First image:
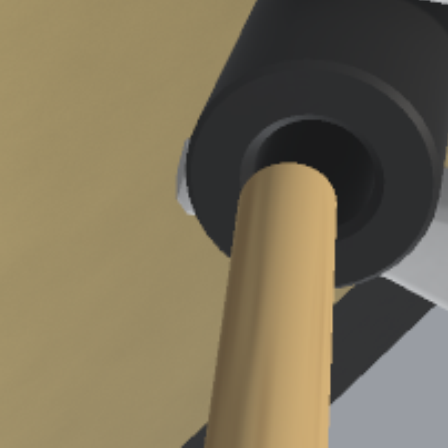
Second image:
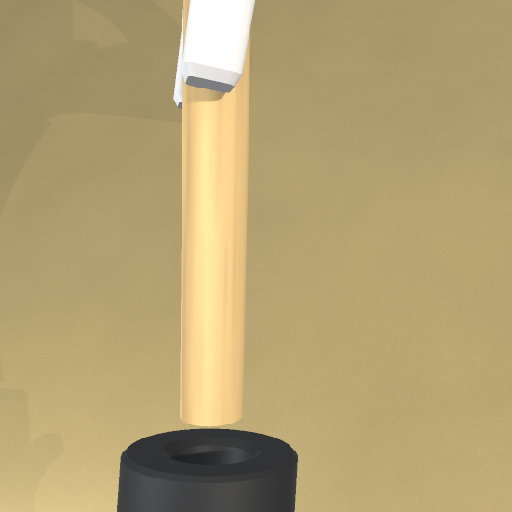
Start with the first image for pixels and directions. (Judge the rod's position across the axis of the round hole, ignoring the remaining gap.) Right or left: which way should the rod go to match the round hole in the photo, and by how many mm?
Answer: Right, 0.9 mm
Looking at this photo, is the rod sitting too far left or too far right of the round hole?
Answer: It's sitting too far left.
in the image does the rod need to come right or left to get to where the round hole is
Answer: right
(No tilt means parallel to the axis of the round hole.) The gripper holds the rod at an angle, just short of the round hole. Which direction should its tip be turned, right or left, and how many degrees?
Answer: Right, 7 degrees
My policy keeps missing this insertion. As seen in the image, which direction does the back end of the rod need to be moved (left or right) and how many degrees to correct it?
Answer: Left, 7 degrees
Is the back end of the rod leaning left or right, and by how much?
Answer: Right, 7°
